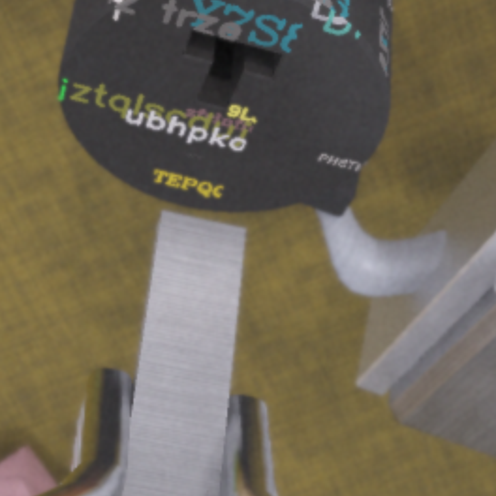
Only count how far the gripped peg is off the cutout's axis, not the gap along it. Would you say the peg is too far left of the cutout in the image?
Yes
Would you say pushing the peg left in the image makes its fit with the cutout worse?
Yes
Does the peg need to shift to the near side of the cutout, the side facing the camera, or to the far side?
near
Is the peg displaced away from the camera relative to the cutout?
Yes
